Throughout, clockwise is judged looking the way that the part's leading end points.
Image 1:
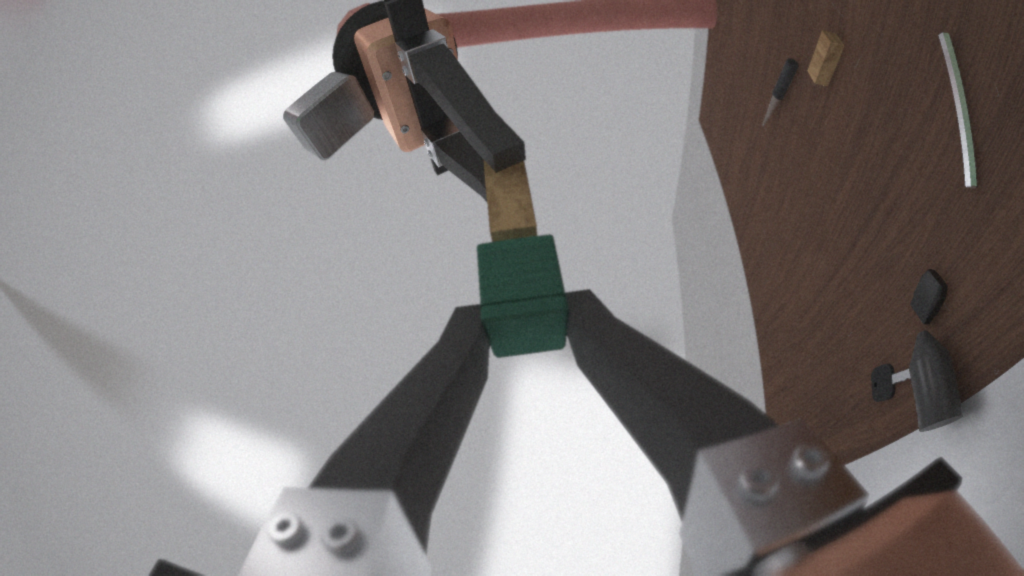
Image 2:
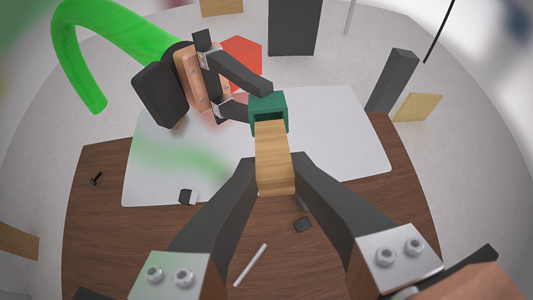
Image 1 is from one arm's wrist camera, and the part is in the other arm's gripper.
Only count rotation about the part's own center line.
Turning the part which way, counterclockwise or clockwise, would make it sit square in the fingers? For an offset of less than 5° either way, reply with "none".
none

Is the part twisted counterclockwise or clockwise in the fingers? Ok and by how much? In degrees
0°

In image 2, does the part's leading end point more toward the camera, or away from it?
Away
